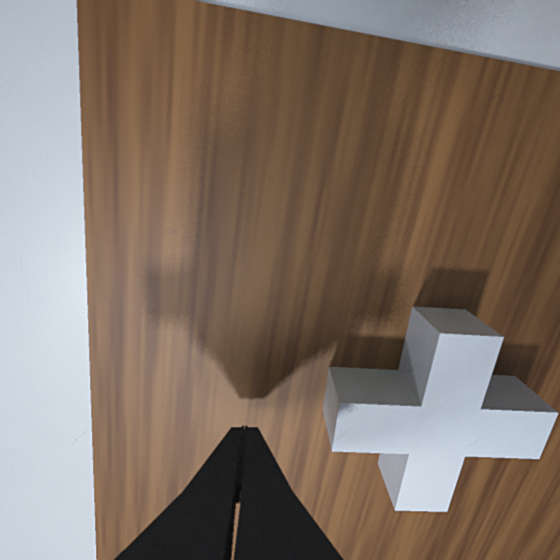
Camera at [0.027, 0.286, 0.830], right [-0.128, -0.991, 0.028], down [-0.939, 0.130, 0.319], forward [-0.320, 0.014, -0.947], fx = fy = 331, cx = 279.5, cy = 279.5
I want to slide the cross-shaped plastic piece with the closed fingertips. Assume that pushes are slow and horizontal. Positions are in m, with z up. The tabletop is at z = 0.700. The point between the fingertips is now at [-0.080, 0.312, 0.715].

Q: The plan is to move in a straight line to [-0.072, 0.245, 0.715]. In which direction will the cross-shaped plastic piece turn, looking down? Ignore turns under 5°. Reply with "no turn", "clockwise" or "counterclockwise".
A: clockwise

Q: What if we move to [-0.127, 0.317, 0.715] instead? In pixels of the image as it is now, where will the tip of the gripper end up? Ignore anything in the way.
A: [250, 512]

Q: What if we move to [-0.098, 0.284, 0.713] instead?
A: [312, 452]

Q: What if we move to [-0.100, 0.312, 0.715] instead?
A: [252, 469]

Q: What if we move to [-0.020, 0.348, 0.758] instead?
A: [56, 394]
